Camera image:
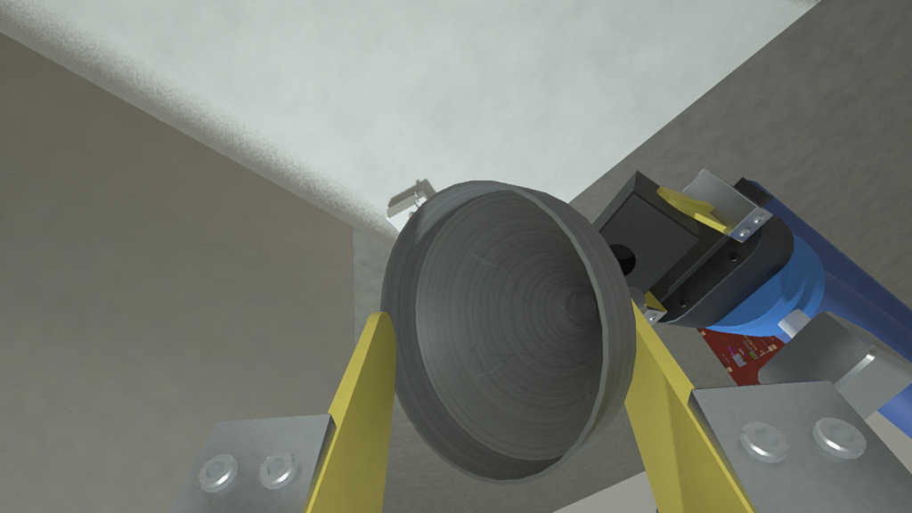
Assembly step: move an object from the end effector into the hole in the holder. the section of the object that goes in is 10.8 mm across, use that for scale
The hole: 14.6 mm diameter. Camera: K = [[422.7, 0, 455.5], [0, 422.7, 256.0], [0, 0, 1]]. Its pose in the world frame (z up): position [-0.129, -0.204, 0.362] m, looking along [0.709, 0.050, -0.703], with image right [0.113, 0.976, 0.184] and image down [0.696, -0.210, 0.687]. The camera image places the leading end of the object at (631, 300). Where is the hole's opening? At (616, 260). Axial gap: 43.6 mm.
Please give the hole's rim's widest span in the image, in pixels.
38 px

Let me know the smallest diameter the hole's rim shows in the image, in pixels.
33 px

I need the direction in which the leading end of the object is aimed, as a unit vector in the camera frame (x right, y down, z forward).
[0.70, 0.01, 0.71]

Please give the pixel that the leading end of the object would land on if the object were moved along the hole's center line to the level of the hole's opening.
(635, 256)

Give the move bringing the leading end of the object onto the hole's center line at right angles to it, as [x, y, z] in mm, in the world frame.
[3.1, -6.4, -2.4]

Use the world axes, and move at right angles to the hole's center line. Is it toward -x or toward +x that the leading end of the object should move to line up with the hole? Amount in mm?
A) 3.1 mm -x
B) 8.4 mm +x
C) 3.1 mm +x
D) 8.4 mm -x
C

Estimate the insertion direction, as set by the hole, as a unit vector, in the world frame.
[0.44, 0.50, -0.75]

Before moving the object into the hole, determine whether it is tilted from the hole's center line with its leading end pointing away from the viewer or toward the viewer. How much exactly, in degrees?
away, 16°

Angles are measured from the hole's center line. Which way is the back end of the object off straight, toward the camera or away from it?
Toward the camera, by 16°.

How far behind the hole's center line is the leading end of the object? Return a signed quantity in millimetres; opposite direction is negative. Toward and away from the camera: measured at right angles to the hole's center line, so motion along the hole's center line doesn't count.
-3.0

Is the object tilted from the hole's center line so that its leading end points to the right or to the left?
right

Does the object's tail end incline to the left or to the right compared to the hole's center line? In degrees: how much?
left, 22°
